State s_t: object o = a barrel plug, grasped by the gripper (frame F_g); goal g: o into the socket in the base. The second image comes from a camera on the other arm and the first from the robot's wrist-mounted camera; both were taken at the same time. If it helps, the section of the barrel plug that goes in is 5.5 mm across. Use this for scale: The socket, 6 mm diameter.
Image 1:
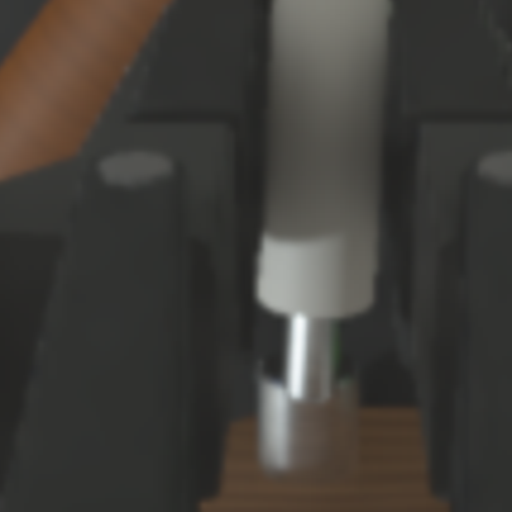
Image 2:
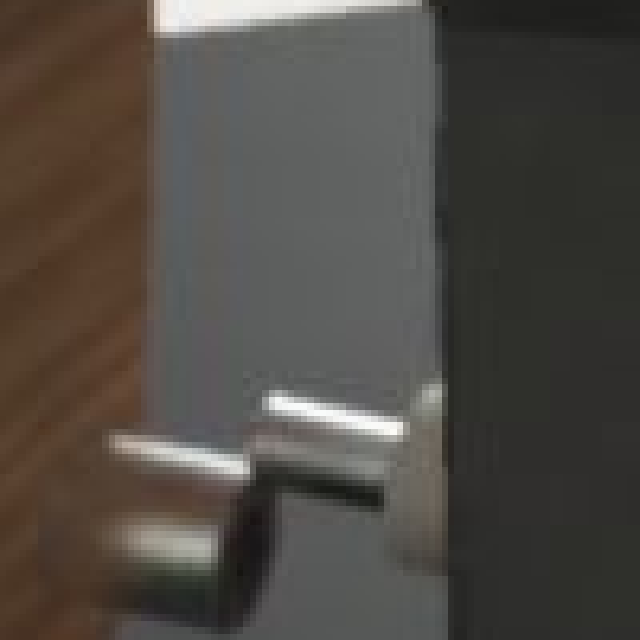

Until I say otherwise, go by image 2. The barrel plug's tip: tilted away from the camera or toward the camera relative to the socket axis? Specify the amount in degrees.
Away, 3°
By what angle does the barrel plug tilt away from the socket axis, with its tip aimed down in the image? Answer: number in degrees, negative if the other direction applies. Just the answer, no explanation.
-1
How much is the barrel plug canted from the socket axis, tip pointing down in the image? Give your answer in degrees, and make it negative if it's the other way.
-1
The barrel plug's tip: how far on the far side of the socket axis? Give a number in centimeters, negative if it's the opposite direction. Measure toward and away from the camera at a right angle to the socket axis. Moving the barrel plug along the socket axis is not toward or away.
-0.35
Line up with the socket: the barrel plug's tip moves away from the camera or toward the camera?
Away
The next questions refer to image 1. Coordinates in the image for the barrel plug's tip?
(309,394)
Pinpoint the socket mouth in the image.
(308,366)
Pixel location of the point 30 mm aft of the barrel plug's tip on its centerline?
(325,114)
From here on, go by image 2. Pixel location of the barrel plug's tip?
(256,439)
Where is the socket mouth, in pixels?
(249,549)
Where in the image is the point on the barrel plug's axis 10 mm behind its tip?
(404,472)
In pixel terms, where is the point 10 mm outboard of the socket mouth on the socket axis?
(398,580)
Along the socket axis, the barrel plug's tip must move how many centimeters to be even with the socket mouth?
0.03 cm
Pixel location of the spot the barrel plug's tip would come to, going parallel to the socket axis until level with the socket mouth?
(253,438)
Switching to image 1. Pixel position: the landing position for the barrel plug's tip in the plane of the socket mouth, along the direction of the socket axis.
(309,396)
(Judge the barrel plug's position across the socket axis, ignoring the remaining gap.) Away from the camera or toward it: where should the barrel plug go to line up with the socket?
Away from it
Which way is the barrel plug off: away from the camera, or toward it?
toward
